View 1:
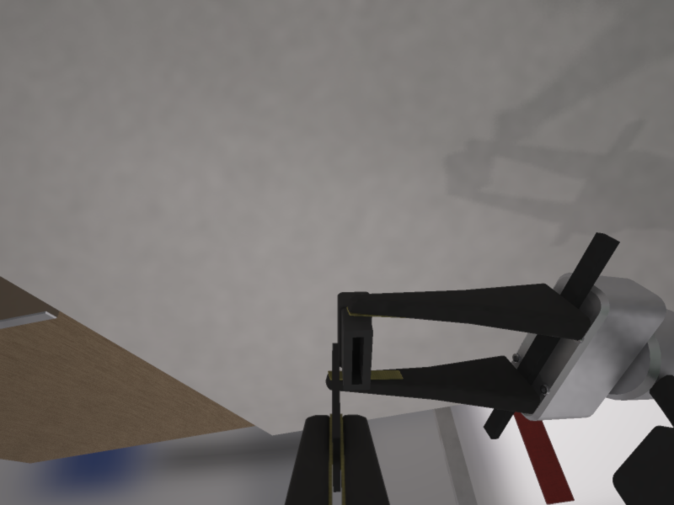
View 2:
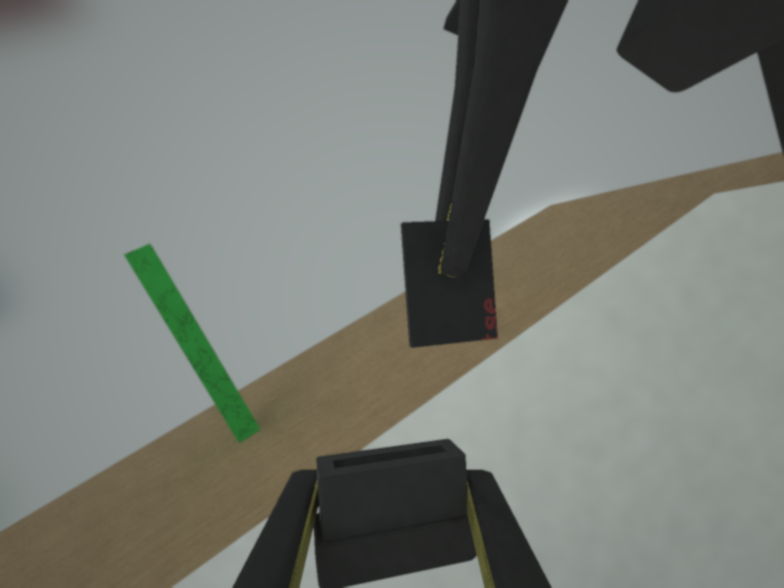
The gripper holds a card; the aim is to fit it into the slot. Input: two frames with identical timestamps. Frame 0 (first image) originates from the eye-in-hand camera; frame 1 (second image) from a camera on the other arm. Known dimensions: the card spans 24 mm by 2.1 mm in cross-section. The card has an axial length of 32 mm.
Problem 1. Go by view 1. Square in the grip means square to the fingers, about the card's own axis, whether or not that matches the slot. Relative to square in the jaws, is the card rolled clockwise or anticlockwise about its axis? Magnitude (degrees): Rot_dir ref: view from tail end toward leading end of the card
0°

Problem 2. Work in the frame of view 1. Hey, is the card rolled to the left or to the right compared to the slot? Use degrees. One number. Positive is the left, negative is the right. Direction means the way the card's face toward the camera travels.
0

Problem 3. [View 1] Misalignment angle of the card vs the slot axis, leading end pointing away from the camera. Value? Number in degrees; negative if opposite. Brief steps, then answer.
If it were straight, the card would be seen about 47° from end-on
It's seen about 48° from end-on
Its tail end leans 48 - 47 = 1° further from the camera, so its leading end points nearer to the camera
Final answer: -1

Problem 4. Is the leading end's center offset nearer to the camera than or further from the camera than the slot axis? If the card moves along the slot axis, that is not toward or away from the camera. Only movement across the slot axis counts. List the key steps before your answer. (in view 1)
View 1: leading end at (335, 369), slot at (357, 361)
View 2: leading end at (454, 342), slot at (390, 456)
Let g be the gap along the axis, d the offset away from view 1's camera, and s the offset to the right in view 1
s ≈ -8.1 mm
In view 1 it looks 1.7 mm out along the axis: 0.72 g + 0.7 d + 0.02 s = 1.7
In view 2 it looks 27.0 mm out along the axis: 0.93 g - 0.11 d - 0.36 s = 27.0
Solving: g = 23.4 mm, d = -21.4 mm
Final answer: nearer

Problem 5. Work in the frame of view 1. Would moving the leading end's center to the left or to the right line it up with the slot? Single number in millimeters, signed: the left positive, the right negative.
-8.1

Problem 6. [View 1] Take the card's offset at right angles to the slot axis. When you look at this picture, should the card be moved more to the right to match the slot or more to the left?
right

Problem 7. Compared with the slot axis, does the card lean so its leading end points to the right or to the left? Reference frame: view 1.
right
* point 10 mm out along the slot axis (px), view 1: (359, 381)
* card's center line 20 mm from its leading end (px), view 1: (336, 424)
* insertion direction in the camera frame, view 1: [-0.04, -0.49, 0.87]
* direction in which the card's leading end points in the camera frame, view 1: [-0.01, -0.51, 0.86]
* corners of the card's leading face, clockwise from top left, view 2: (409, 347), (494, 338), (498, 338), (411, 348)
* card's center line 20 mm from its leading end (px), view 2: (448, 266)
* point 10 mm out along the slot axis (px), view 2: (388, 413)
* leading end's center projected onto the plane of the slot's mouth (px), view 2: (458, 431)
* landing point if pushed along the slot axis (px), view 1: (333, 322)
